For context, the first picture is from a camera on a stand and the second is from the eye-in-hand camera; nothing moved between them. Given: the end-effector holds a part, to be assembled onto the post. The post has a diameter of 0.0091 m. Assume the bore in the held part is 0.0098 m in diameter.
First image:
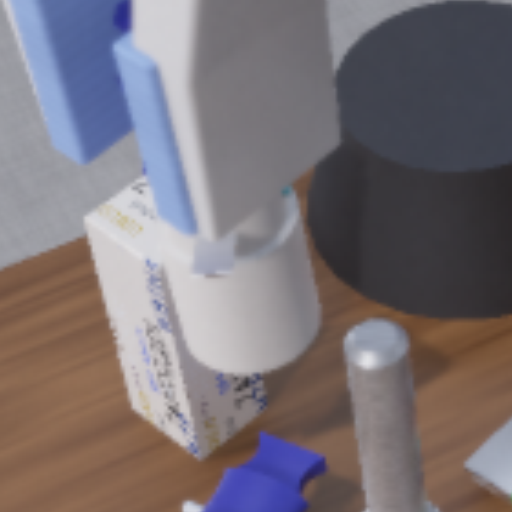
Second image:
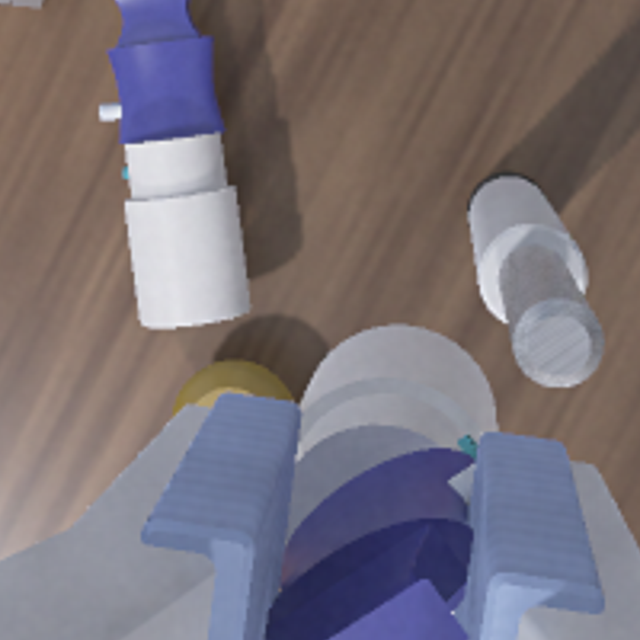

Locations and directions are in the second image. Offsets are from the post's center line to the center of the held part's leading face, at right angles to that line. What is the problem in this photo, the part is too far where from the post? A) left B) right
A
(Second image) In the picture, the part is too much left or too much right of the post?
Too much left
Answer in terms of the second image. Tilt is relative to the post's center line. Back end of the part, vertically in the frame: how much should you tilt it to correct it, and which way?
2°, up
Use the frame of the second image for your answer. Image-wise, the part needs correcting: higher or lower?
Higher
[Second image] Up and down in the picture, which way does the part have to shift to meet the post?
Up
